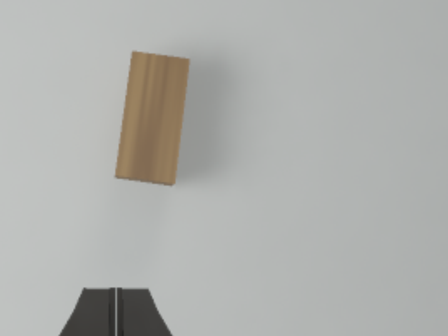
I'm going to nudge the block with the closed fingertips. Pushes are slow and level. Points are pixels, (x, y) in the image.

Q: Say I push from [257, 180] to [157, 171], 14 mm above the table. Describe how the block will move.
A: It slides, and turns clockwise by about 25° (seen from above).
